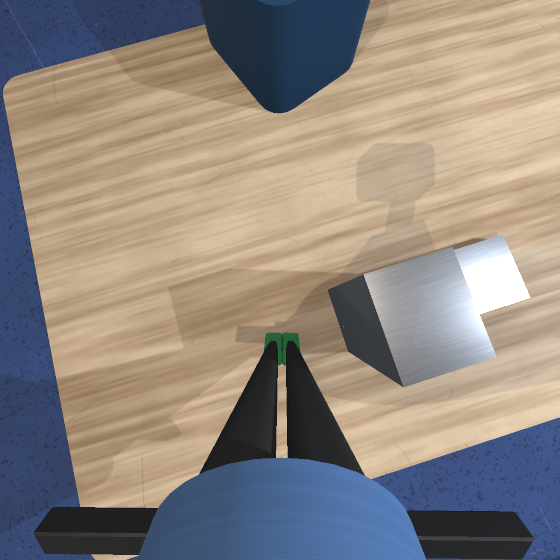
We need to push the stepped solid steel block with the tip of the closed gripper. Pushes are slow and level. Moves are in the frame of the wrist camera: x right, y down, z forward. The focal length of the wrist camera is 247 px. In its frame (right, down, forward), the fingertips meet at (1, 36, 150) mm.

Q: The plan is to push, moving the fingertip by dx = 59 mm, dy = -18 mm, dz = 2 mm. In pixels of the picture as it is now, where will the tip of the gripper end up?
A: (378, 309)

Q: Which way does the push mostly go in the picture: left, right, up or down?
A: right

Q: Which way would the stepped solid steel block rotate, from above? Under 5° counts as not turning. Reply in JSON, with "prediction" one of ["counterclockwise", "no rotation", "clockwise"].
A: {"prediction": "no rotation"}

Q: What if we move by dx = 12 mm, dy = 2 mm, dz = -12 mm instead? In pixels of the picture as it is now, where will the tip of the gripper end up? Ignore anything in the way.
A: (303, 348)

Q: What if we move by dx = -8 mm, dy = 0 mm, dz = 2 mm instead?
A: (268, 338)

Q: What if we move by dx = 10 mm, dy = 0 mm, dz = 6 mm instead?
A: (297, 336)
